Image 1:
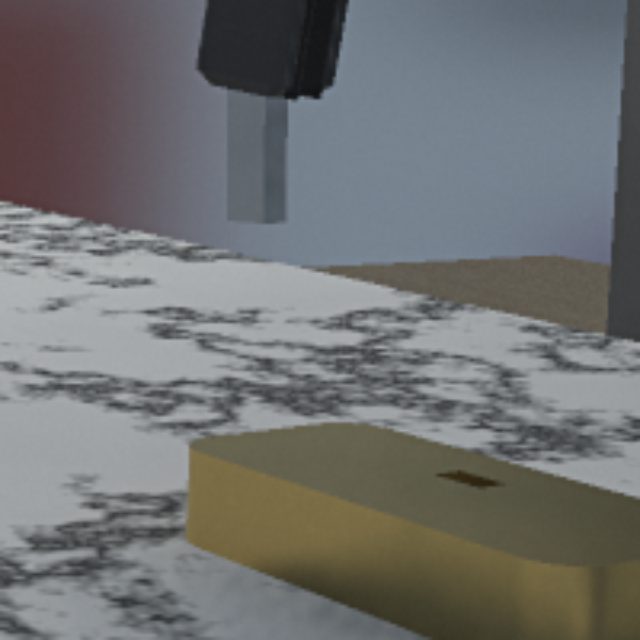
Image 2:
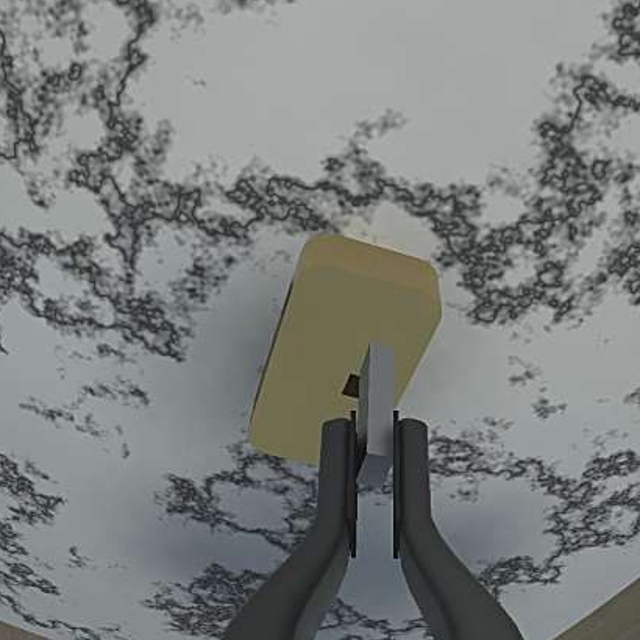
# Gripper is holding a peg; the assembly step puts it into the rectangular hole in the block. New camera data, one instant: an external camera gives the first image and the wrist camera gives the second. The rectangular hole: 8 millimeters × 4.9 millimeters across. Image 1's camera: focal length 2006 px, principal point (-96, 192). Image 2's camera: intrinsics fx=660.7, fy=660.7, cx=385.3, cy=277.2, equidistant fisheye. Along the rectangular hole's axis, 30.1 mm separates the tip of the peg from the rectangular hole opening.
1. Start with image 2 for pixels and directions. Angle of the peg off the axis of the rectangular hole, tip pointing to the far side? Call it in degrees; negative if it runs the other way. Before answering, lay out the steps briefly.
If it were straight, the peg would be seen about 42° from end-on
It's seen about 40° from end-on
Its back end leans 42 - 40 = 2° to the near side, so its tip points to the far side
So: 2
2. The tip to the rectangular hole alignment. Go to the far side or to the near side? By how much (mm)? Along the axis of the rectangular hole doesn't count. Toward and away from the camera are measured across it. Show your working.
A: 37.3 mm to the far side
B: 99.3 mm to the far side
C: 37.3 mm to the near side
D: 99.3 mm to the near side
Image 2: tip at (376, 359), rectangular hole at (354, 386)
Image 1: tip at (256, 221), rectangular hole at (469, 479)
Let g be the gap along the axis, d the offset away from image 2's camera, and s the offset to the right in image 2
s ≈ 4.4 mm
In image 2 it looks -5.3 mm out along the axis: 0.7 g + 0.71 d - 0.01 s = -5.3
In image 1 it looks 34.0 mm out along the axis: 0.97 g - 0.1 d + 0.2 s = 34.0
Solving: g = 30.3 mm, d = -37.3 mm
So: A
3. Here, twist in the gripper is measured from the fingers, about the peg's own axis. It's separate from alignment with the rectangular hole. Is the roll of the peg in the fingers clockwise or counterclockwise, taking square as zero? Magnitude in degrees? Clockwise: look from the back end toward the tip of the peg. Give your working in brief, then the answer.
Across its tip, its midline runs from (365, 356) to (387, 361)
Square in the fingers, that would run from (364, 359) to (388, 359)
So it's rolled about 16° clockwise
So: Clockwise, 16°
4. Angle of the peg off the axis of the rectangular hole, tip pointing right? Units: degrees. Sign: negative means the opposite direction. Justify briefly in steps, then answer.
Tip at (376, 359)
20 mm back along its center line: (375, 436)
If it were straight, that would be at (374, 440)
The difference has a component of 0.7 px right
At about 6.09 px/mm, that's 0.7 / 6.09 = 0.1 mm
Its back end leans asin(0.1 / 20) = 0° that way
So: 0
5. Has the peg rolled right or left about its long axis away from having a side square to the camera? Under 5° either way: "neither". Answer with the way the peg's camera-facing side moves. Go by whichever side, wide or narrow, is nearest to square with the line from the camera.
Right
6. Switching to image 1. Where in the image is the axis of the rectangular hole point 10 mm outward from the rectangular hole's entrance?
(473, 404)
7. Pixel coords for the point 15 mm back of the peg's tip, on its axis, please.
(257, 117)
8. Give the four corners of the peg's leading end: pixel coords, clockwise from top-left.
(227, 220), (249, 219), (286, 222), (264, 224)
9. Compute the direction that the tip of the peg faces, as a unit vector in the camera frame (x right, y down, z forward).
[0.01, 1.00, 0.07]
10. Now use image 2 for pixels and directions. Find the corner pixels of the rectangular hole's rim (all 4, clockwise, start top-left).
(350, 373), (368, 378), (359, 398), (341, 394)
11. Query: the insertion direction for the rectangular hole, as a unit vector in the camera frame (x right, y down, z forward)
[0.01, -0.58, 0.82]
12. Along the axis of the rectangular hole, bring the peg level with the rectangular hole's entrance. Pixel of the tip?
(379, 268)
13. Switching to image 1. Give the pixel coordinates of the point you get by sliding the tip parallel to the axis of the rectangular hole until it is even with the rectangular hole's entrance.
(247, 426)
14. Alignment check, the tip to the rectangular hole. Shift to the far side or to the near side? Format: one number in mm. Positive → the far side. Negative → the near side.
-22.2
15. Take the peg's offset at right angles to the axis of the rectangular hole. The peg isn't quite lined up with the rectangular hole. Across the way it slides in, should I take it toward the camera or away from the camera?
toward
